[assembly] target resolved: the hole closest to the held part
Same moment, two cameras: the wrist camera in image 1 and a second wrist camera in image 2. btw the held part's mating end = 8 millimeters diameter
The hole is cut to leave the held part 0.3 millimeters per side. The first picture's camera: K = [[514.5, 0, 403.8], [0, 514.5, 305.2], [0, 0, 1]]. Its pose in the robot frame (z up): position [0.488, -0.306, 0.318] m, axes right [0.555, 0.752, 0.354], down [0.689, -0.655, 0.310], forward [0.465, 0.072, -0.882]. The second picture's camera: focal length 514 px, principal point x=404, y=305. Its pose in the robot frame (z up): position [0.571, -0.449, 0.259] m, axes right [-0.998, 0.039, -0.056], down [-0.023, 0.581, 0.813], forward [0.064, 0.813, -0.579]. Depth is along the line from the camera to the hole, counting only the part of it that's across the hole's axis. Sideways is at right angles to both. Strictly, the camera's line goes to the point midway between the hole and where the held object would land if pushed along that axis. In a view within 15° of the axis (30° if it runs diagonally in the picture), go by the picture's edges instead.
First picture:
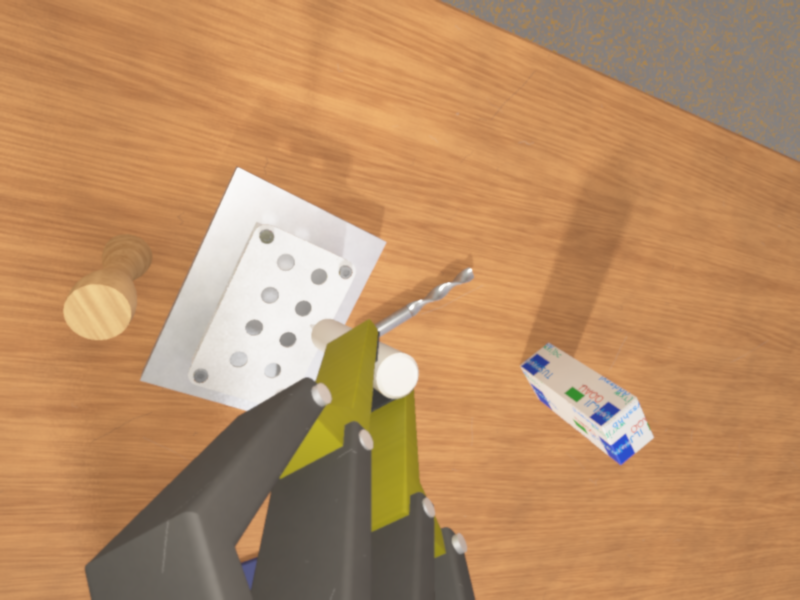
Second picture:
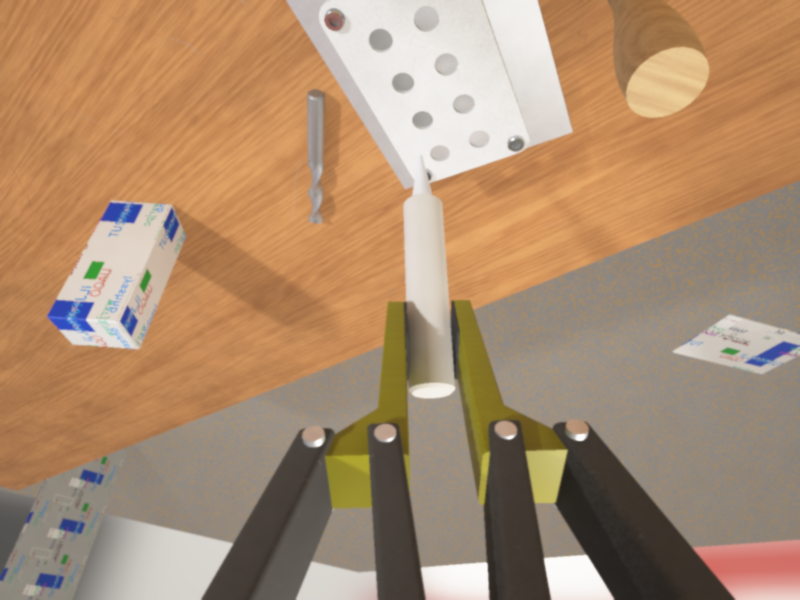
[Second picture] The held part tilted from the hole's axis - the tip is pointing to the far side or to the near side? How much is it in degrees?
10° to the near side

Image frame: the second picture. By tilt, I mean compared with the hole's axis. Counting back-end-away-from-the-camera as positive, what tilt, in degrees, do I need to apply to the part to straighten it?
-10 degrees
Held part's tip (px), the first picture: x=311, y=325
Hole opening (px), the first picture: x=303, y=308
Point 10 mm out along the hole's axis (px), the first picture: x=307, y=315
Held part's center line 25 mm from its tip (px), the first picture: x=329, y=336
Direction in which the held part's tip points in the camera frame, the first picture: [-0.45, -0.13, 0.88]
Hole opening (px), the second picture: x=422, y=120
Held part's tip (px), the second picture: x=420, y=156
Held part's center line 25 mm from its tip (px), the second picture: x=423, y=212
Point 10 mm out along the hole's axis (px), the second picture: x=421, y=136
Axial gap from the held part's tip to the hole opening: 22.7 mm
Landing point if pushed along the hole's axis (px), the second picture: x=422, y=119
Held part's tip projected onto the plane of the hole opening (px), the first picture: x=302, y=309

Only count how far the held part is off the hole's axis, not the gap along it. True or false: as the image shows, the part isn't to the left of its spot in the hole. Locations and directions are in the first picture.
False

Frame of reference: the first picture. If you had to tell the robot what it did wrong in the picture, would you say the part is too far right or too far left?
I'd say it's too far left.
